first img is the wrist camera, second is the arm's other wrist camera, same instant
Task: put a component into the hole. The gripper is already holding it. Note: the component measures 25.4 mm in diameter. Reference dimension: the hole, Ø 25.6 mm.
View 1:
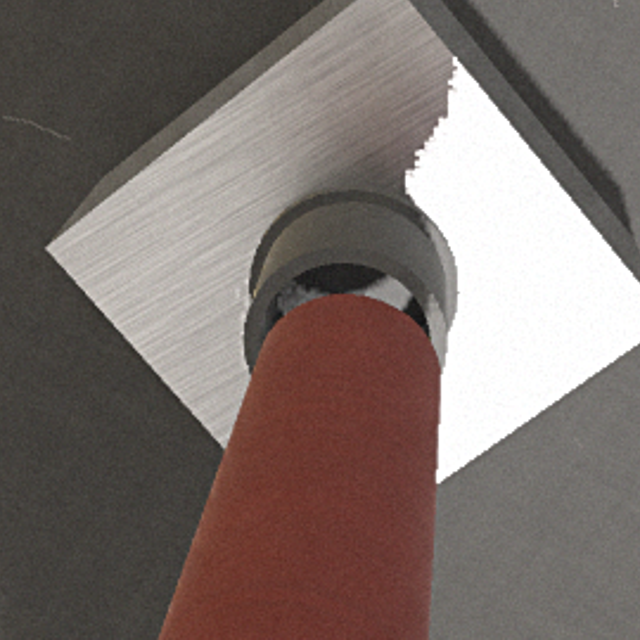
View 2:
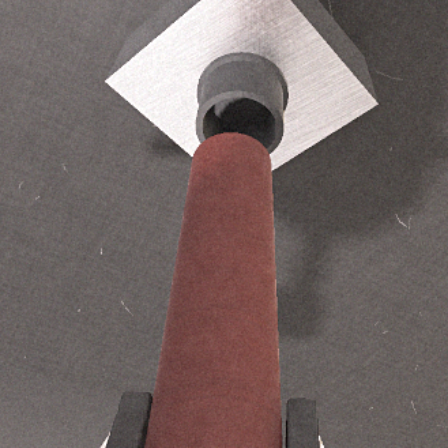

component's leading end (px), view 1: (348,380)
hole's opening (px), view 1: (345,344)
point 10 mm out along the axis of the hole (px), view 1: (340,374)
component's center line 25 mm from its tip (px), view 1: (328,480)
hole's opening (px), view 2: (239,128)
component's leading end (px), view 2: (231,165)
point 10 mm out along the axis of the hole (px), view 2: (237,146)
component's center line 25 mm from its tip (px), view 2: (228,220)
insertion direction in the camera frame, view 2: [0.02, -0.57, 0.82]
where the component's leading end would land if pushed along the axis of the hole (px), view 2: (235,134)
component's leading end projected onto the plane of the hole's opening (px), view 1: (356,329)
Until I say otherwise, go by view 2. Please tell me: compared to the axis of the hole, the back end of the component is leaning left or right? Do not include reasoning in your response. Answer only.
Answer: right
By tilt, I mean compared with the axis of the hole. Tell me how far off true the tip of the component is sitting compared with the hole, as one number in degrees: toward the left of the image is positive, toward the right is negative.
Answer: 2°
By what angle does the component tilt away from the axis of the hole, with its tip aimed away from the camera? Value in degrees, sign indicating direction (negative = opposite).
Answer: 1
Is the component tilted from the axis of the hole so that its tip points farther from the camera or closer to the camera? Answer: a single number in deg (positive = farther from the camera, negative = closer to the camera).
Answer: 1
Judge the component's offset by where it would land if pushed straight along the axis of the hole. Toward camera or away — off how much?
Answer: 2.5 mm away from the camera.
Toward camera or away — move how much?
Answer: 2.5 mm toward the camera.
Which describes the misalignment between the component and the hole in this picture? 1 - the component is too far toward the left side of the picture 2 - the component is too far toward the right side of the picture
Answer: 1
